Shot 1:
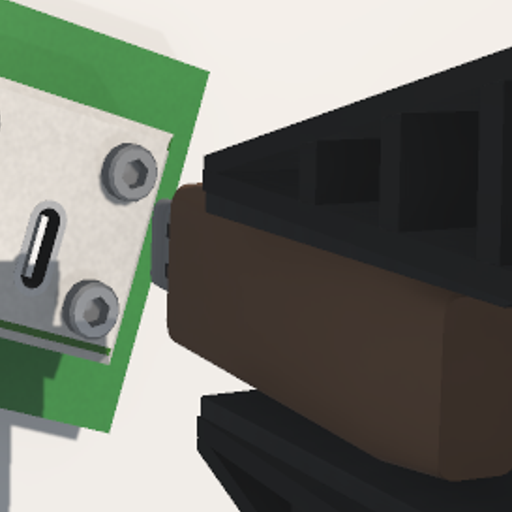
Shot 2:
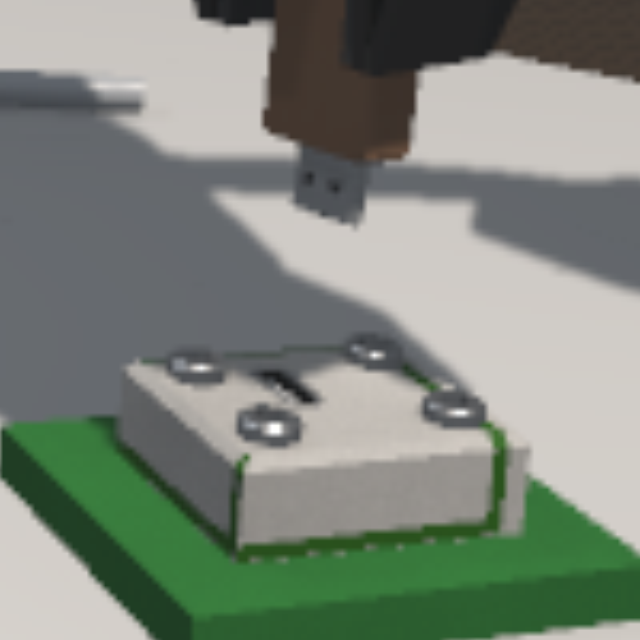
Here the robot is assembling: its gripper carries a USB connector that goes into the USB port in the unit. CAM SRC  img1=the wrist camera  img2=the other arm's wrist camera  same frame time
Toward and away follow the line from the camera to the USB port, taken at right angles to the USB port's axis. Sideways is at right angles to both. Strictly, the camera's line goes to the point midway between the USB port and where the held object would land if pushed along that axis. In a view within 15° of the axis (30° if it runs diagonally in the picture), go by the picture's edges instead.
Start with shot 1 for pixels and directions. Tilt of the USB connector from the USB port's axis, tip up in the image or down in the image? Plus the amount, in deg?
Up, 2°

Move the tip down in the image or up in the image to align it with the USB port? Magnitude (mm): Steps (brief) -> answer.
Tip at (161, 242), USB port at (40, 248)
Gap along the axis ≈ 19.6 mm
Pushed straight in, it lands at (55, 202)
Its miss has a component of 48.0 px up in the image
Scale that way ≈ 9.49 px/mm
Offset = 48.0 / 9.49 = 5.1 mm
=> Down, 5.1 mm

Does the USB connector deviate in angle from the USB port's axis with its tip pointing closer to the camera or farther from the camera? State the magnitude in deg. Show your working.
Tip at (161, 242)
30 mm back along its center line: (380, 341)
If it were straight, that would be at (399, 330)
The difference has a component of 13.5 px closer to the camera
At about 10.72 px/mm, that's 13.5 / 10.72 = 1.3 mm
Its rear end leans asin(1.3 / 30) = 2° that way, so its tip points farther from the camera
=> Farther, 2°

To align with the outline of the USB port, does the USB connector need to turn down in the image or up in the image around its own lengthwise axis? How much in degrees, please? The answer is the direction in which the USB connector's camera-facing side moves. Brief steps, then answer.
Across its tip, its midline runs from (160, 285) to (163, 198)
Matched to the USB port, that would run from (148, 284) to (174, 199)
So it's rolled about 17° down in the image
=> Up, 17°
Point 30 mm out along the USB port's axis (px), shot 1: (213, 324)
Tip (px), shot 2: (326, 214)
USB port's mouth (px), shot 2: (286, 386)
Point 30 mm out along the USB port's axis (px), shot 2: (312, 96)
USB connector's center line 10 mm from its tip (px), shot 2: (338, 114)
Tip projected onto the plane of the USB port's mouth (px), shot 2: (309, 406)

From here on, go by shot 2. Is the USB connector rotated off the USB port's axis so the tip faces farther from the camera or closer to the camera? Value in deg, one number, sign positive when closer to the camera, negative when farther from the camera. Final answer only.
3

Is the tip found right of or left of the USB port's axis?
Right

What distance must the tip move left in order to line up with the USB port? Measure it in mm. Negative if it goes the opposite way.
2.4
